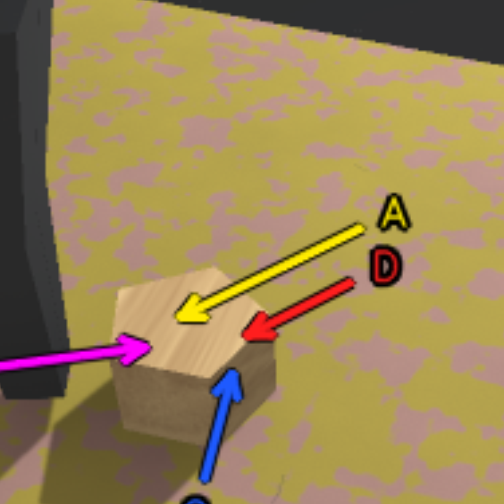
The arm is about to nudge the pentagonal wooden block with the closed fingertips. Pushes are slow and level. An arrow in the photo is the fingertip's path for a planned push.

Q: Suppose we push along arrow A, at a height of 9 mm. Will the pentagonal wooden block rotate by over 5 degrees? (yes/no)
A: yes
